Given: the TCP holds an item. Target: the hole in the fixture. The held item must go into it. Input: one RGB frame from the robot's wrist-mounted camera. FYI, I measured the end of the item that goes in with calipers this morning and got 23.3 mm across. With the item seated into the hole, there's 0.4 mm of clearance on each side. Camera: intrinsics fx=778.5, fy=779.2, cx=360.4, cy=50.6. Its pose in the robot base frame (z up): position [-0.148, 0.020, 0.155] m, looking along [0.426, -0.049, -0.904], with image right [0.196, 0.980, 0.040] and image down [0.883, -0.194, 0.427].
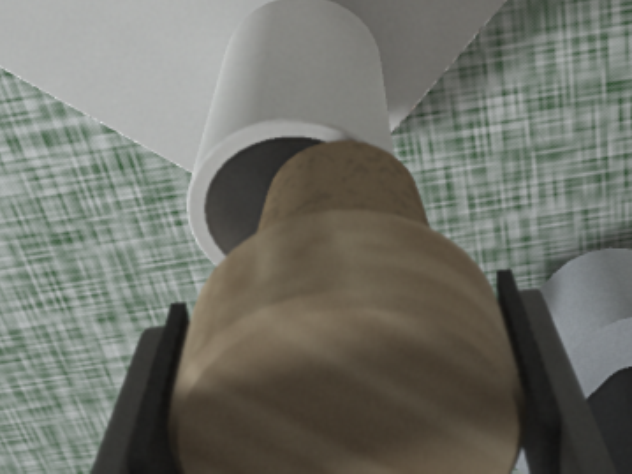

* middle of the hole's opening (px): (294, 212)
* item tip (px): (343, 207)
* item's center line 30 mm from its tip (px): (347, 380)
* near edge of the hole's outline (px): (294, 136)
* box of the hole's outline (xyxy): [204, 136, 383, 281]
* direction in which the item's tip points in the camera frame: [-0.03, -0.38, 0.92]
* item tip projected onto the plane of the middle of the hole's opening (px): (343, 204)
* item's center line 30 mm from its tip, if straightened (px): (349, 391)
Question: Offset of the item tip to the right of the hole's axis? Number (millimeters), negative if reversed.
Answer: 6.6
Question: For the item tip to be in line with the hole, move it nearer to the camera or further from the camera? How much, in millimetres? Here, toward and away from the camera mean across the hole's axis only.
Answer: further, 1.4 mm
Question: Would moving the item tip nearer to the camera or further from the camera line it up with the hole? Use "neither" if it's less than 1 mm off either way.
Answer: further
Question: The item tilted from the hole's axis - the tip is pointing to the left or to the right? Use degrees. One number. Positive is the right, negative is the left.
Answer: 0
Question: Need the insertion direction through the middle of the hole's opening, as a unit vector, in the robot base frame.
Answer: [0.00, 0.00, -1.00]
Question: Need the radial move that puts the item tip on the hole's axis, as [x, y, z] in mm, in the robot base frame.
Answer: [-0.2, -6.7, 0.0]
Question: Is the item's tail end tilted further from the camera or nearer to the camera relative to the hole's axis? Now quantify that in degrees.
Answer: nearer, 3 deg
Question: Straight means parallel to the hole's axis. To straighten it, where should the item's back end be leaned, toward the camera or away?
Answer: It should be leaned away from the camera.
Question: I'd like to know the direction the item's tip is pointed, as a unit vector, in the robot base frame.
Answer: [0.05, 0.00, -1.00]
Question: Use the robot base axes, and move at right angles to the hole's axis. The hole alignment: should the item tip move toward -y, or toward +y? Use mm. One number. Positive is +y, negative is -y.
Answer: -6.7
